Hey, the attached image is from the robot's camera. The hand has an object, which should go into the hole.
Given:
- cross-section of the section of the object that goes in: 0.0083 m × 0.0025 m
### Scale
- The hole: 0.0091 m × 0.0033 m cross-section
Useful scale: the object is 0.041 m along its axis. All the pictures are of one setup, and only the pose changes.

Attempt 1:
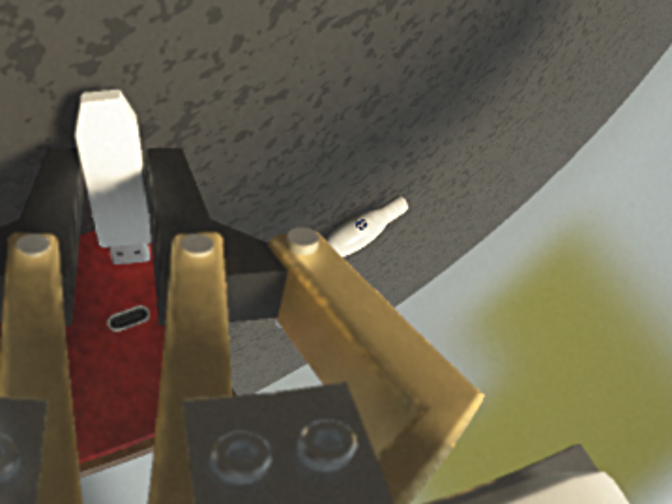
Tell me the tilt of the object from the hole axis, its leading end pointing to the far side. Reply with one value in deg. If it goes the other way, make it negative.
-17
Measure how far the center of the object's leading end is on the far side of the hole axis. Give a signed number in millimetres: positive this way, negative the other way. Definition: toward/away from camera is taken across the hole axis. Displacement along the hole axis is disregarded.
7.2
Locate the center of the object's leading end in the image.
(130, 259)
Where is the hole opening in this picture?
(128, 318)
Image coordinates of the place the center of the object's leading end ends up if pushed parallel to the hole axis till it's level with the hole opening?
(129, 290)

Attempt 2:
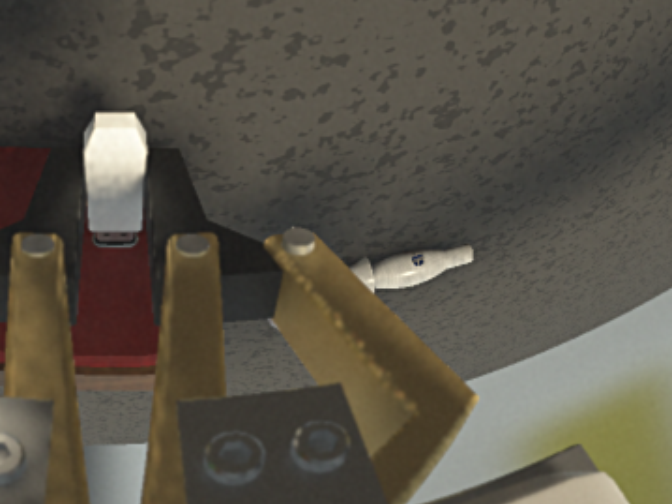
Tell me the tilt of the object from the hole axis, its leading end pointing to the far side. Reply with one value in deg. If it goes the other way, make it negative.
0
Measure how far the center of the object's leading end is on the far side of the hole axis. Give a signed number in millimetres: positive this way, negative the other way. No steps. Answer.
0.0
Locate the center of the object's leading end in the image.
(115, 236)
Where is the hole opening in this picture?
(115, 238)
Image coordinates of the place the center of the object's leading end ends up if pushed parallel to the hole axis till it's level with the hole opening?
(115, 238)

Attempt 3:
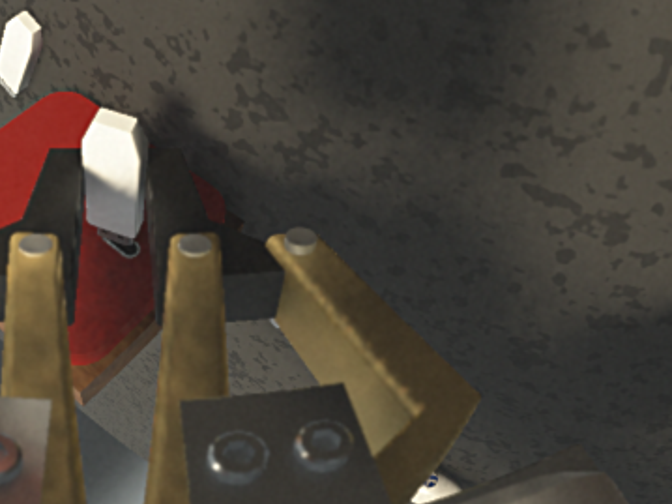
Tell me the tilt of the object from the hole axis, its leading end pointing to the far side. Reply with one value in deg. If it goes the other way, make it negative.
0
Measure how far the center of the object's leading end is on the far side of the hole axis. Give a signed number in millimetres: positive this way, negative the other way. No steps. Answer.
1.0
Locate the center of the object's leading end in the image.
(115, 236)
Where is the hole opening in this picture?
(120, 241)
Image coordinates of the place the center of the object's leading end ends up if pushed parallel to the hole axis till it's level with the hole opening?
(115, 237)

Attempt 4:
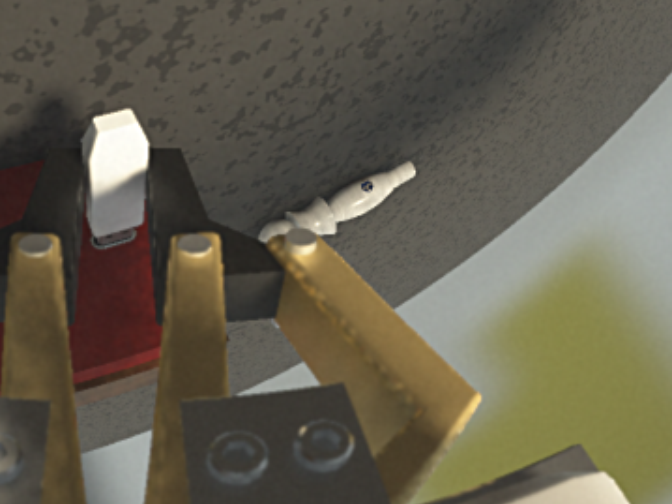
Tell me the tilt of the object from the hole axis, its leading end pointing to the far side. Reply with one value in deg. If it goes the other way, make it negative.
0
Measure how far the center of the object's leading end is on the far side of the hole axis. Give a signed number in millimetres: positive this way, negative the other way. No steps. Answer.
-0.1
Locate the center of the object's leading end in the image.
(115, 236)
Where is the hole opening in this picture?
(113, 236)
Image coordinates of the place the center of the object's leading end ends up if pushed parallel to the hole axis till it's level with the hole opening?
(115, 236)

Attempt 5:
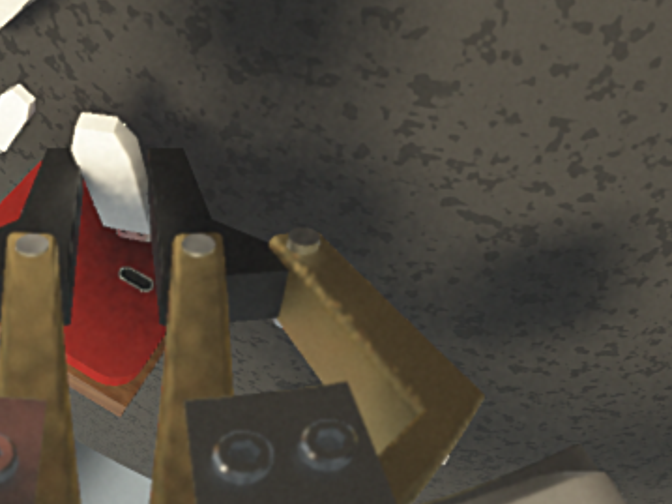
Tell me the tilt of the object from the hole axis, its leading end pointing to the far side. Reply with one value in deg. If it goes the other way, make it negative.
4
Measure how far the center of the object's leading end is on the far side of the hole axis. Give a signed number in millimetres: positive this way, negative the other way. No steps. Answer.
-3.0
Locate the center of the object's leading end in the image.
(135, 234)
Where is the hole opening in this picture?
(136, 279)
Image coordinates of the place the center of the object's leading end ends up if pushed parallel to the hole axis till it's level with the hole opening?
(124, 286)

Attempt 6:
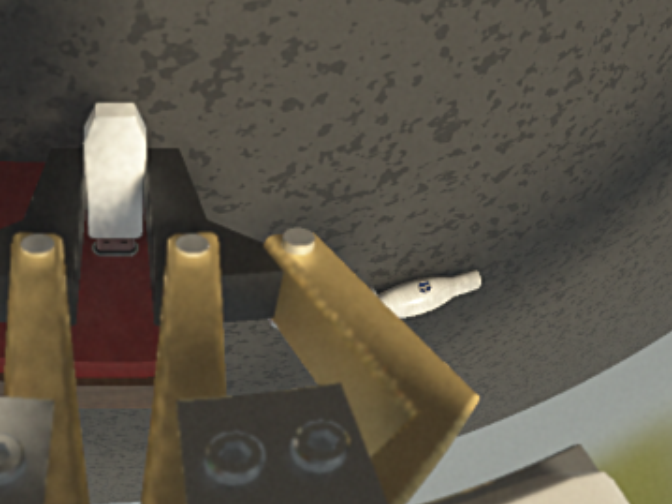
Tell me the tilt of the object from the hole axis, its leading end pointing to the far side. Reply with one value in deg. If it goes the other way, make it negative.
0
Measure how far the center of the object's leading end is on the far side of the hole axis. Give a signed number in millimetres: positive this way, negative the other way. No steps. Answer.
-0.2
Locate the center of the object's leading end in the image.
(115, 246)
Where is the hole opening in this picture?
(115, 247)
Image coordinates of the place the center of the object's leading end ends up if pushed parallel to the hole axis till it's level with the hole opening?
(115, 248)

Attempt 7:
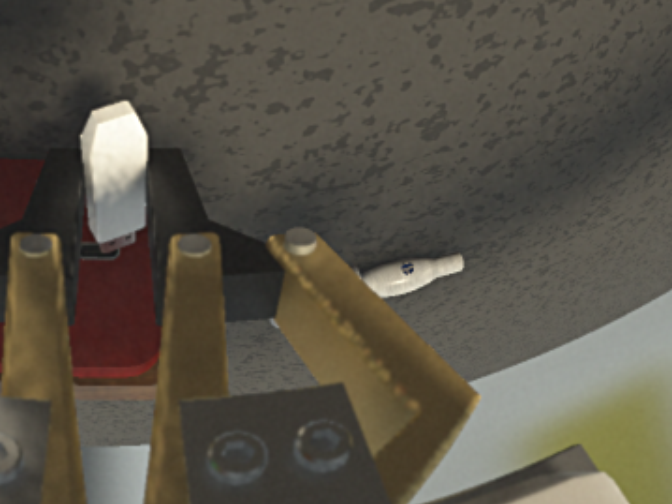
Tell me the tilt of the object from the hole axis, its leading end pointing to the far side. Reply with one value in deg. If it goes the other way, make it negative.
-5
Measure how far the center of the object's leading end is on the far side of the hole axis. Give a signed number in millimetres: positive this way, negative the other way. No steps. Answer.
-0.5
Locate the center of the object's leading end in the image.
(117, 244)
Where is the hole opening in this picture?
(97, 250)
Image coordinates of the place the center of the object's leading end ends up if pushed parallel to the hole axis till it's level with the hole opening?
(117, 252)

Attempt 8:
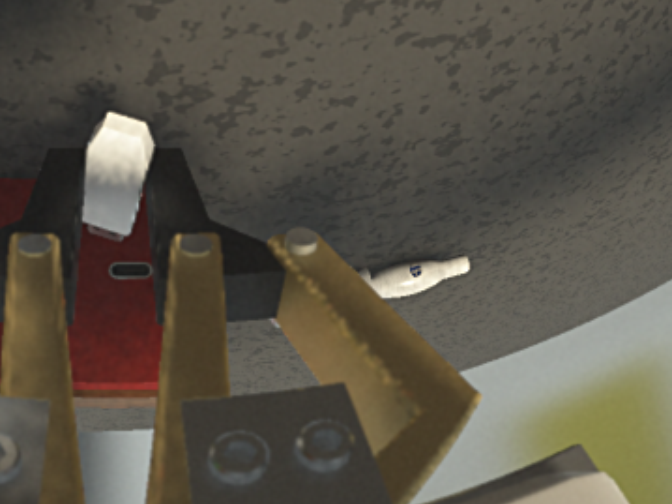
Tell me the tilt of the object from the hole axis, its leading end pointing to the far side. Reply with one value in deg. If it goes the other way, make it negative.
0
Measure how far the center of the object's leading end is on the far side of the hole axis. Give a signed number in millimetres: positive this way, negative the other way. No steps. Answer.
4.4
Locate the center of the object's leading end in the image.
(105, 232)
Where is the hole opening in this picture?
(130, 270)
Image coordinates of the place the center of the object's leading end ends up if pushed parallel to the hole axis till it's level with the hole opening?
(106, 253)
